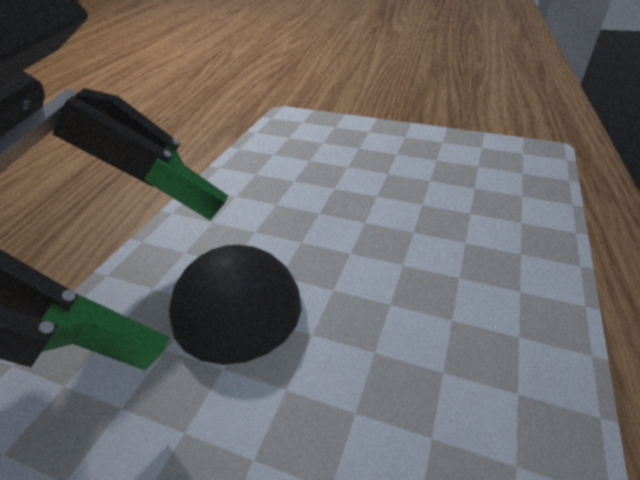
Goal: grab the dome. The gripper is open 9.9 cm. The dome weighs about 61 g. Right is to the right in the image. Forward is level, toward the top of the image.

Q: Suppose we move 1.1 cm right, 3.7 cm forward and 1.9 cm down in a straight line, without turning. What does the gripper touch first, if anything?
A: The dome
